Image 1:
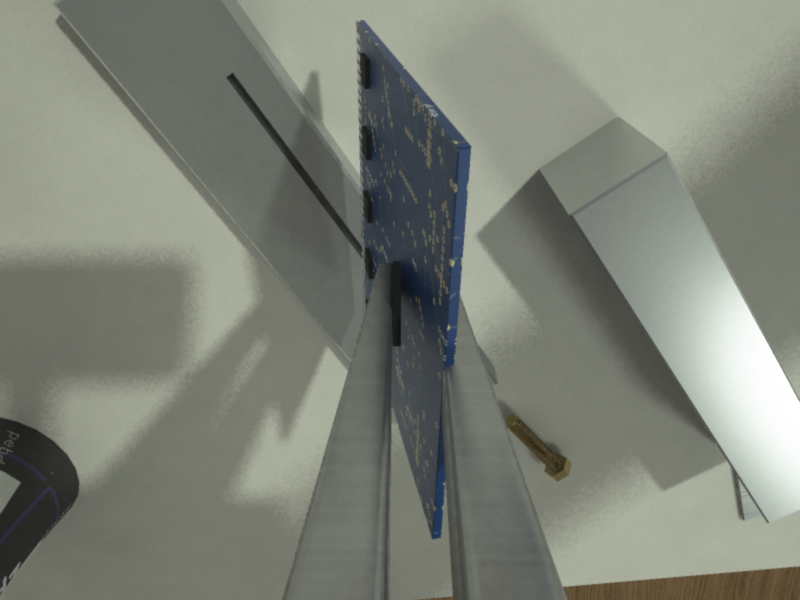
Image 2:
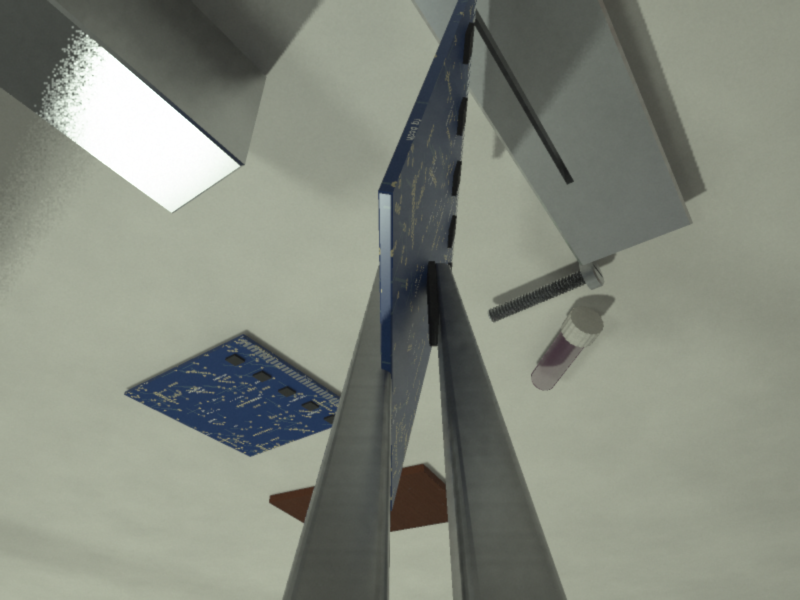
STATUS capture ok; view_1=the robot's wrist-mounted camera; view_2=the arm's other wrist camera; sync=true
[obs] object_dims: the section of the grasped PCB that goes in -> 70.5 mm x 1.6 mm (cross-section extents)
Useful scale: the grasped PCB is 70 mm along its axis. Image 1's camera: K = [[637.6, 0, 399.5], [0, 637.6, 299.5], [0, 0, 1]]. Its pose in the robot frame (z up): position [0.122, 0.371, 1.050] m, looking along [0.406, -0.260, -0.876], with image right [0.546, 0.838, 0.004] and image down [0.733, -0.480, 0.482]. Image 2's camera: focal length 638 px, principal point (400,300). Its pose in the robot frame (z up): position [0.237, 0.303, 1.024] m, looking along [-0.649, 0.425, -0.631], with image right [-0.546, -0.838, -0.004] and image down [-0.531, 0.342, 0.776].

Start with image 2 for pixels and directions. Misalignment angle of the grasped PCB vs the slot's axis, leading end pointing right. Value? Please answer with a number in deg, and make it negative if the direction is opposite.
10.7
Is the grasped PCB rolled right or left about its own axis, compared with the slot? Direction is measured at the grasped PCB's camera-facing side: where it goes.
right
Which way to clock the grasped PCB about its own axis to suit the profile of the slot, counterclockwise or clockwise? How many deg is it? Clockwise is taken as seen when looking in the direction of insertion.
counterclockwise, 33.1 degrees
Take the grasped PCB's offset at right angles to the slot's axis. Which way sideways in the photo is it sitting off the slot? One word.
left
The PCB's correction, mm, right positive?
12.8 mm
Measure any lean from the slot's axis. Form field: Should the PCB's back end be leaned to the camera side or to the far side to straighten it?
The back end should be leaned 8.3° to the far side.
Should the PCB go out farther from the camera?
No
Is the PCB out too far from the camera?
Yes
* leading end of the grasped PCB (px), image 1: (363,185)
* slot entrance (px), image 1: (321,198)
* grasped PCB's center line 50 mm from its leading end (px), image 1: (415,308)
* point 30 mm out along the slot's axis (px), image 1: (306,247)
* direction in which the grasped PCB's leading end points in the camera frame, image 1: [-0.22, -0.55, 0.80]
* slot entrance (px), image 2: (511,79)
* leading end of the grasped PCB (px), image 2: (460,142)
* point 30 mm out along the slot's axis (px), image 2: (527,166)
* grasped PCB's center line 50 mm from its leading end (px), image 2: (413,301)
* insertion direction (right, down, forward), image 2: [0.00, -0.78, 0.63]
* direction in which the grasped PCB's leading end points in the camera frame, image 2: [0.22, -0.69, 0.69]
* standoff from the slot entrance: 12.5 mm
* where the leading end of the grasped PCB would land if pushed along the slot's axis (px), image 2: (457,108)
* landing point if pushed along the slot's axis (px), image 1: (366,168)
